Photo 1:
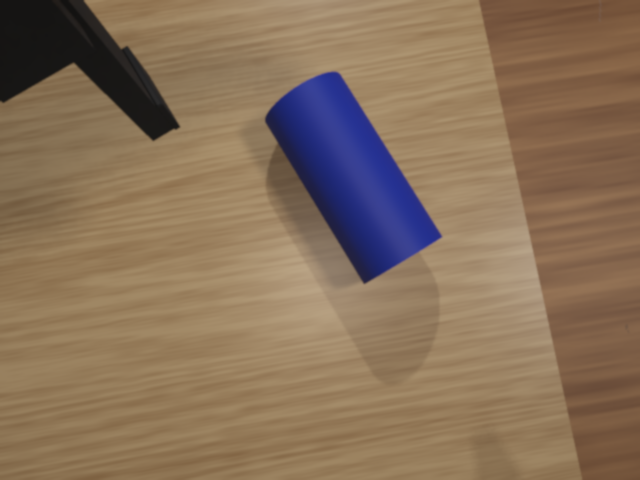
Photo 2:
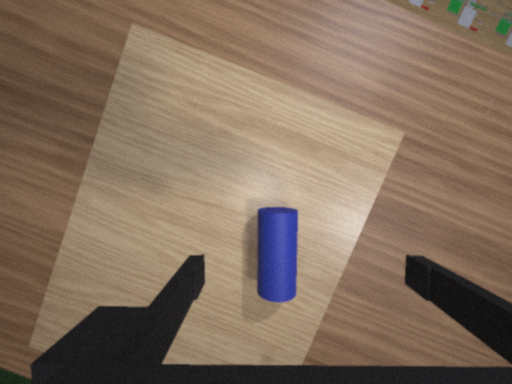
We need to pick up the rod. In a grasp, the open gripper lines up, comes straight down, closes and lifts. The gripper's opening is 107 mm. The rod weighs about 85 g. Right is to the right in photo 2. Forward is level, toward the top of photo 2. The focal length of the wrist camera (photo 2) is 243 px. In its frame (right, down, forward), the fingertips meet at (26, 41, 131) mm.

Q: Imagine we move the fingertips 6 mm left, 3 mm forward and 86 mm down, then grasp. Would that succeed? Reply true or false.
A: false

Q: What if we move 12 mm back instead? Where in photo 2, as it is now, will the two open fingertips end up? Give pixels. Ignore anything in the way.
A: (205, 289) and (403, 290)

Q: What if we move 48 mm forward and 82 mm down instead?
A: (225, 175) and (350, 175)

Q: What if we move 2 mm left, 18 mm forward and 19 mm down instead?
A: (208, 227) and (385, 227)

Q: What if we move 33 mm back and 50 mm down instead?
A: (220, 283) and (362, 284)
